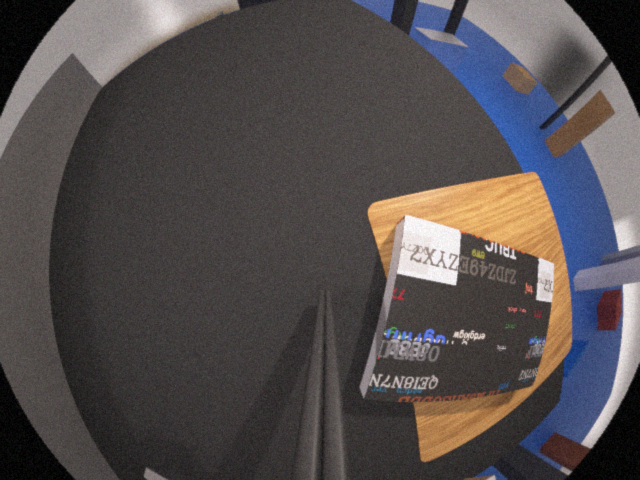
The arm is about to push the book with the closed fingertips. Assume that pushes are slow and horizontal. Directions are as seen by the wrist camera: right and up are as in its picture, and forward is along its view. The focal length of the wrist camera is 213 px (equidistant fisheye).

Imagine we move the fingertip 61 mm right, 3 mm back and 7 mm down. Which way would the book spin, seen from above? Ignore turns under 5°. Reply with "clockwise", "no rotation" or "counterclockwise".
no rotation

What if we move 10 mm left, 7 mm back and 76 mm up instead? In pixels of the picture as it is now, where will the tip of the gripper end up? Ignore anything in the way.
(308, 175)

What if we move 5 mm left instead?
(316, 295)

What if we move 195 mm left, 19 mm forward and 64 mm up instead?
(130, 212)

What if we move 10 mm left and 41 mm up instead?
(309, 231)
